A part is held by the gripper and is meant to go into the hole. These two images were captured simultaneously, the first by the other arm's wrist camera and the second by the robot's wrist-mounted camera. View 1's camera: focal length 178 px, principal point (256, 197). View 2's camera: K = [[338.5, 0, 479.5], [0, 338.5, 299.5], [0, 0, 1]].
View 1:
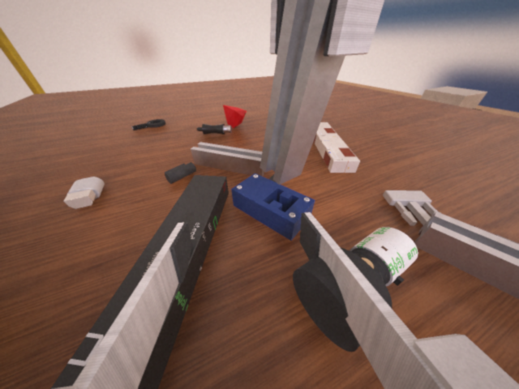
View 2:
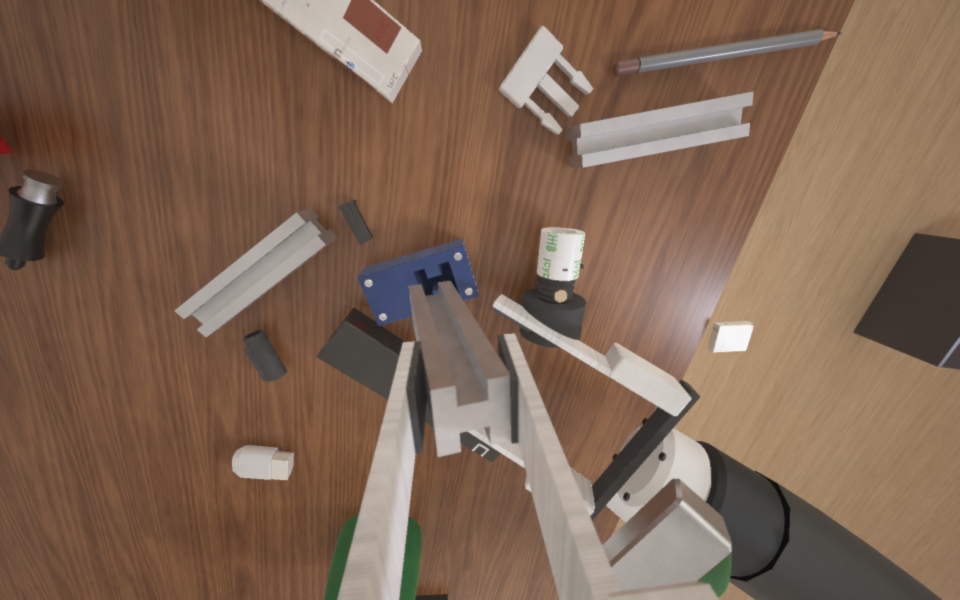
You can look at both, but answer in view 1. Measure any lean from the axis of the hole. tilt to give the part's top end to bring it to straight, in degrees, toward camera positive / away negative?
-6°

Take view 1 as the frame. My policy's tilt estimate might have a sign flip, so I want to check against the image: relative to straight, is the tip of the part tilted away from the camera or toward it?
The tip is tilted away from the camera.

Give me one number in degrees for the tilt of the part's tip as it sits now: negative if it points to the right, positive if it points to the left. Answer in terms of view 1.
+8°

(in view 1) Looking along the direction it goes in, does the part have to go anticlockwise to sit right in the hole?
Yes

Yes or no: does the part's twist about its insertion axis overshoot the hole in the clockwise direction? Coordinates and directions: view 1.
Yes

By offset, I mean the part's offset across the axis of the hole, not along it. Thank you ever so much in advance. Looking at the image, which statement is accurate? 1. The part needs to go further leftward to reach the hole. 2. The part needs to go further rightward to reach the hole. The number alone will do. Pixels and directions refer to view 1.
2

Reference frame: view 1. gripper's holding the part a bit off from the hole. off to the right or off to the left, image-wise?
to the left
